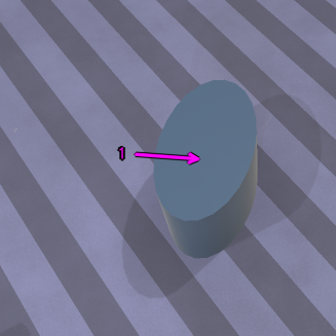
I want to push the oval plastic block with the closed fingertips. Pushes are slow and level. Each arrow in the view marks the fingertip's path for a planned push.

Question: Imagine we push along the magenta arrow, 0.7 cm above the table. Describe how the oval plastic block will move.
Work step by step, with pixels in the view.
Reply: The push goes from (136, 154) to (197, 158).
In the view, it goes mostly right.
The center of mass is at (210, 168). Projected to the push's height, it's at (212, 182).
The push's line passes above the center of mass.
Pushing right, above the center of mass, turns it clockwise.
Answer: It slides, and turns clockwise by about 10° (seen from above).
